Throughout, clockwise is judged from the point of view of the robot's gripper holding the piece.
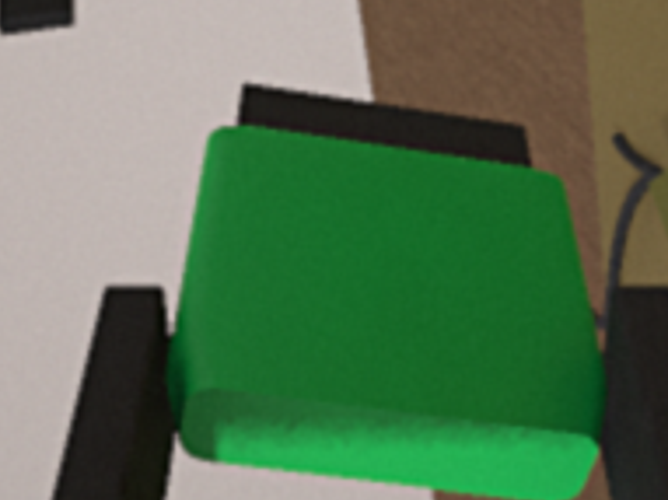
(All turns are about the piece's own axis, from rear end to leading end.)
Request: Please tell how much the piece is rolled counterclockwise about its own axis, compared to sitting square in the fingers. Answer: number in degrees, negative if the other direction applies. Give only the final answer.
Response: -11
